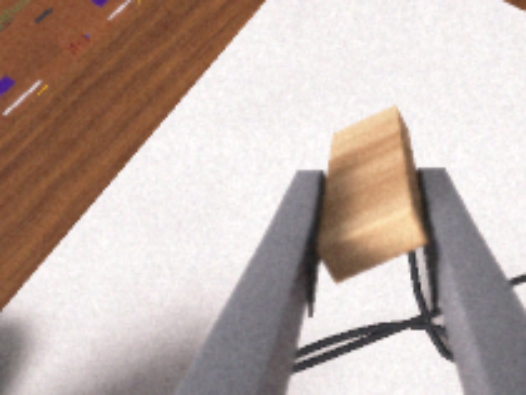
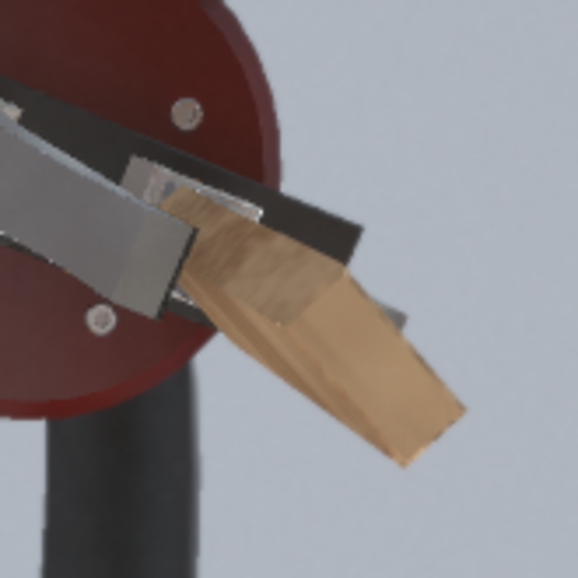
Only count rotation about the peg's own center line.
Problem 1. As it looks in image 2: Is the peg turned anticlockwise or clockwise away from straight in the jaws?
Clockwise

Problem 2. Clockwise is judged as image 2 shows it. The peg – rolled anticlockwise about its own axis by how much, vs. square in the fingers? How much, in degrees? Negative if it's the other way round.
-25

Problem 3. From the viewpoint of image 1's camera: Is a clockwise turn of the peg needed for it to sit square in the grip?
Yes

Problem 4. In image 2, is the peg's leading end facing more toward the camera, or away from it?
Toward
